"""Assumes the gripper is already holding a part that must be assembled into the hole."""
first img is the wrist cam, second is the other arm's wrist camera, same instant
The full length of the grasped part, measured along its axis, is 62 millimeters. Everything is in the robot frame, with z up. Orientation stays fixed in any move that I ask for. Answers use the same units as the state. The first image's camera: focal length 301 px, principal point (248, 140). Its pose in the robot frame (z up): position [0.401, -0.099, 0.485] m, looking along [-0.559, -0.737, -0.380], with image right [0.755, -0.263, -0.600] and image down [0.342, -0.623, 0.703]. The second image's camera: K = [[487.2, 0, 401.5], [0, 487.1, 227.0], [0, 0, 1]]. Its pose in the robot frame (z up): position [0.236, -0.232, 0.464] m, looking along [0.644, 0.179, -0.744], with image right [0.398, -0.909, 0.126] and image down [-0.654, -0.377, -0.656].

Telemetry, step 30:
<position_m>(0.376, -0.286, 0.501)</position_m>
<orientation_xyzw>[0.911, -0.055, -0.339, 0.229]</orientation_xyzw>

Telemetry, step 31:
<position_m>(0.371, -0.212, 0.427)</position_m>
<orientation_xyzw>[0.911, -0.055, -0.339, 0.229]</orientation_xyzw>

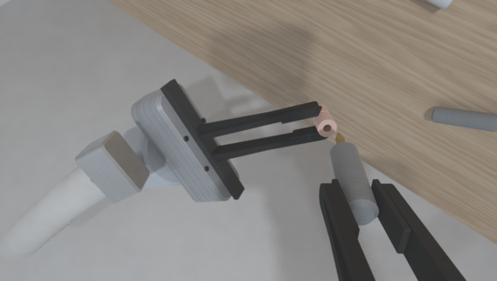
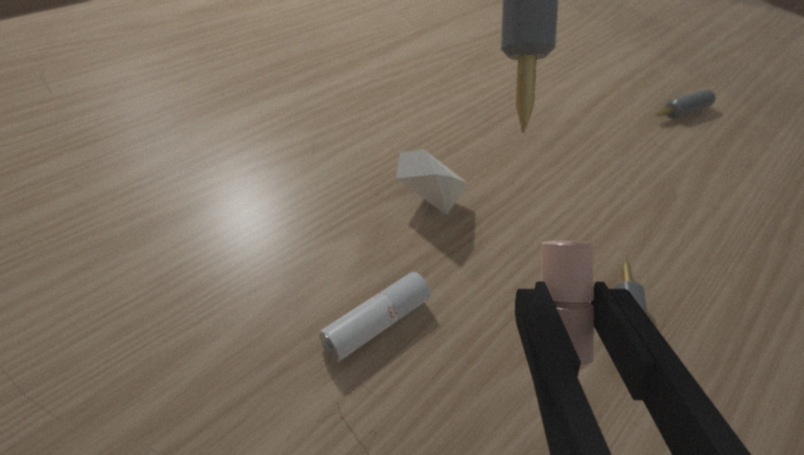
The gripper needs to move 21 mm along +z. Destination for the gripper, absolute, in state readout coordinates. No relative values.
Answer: (0.371, -0.212, 0.448)
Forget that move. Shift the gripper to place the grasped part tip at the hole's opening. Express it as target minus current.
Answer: (-0.016, -0.020, -0.015)
